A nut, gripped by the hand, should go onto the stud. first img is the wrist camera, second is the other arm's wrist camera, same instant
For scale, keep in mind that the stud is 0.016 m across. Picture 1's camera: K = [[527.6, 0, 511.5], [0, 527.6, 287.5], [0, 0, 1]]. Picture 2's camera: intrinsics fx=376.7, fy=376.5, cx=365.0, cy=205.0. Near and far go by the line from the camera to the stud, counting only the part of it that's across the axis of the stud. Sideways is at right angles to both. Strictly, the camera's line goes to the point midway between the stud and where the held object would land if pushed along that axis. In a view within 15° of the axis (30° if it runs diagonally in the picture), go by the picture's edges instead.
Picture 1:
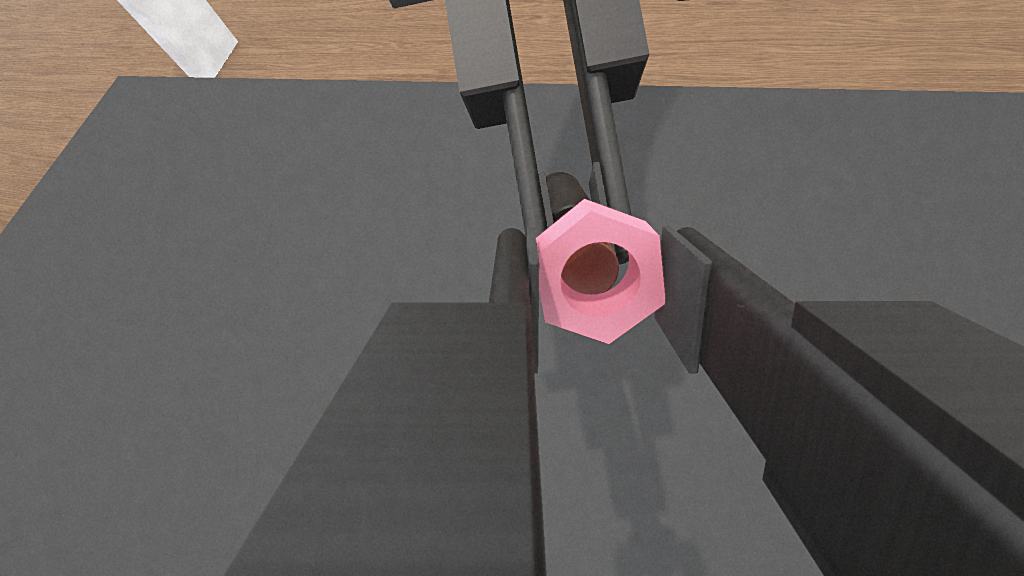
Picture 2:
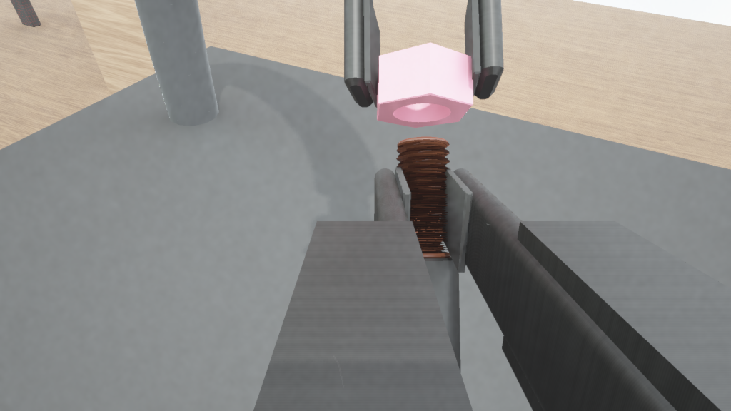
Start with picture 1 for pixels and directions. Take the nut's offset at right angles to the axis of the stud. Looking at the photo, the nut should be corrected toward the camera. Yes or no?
No
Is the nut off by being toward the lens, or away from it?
Toward the lens, 4.2 mm.
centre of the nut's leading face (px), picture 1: [593, 261]
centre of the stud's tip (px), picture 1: [588, 270]
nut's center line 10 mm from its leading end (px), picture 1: [598, 275]
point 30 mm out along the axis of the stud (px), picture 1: [606, 317]
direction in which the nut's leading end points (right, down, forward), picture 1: [0.03, -0.34, 0.94]
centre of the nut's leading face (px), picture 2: [421, 113]
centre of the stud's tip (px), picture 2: [422, 143]
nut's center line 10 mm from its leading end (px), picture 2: [421, 80]
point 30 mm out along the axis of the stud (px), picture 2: [421, 47]
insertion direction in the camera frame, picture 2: [0.00, 1.00, -0.09]
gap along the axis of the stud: 7.6 mm
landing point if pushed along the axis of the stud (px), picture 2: [422, 139]
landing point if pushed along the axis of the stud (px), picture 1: [589, 252]
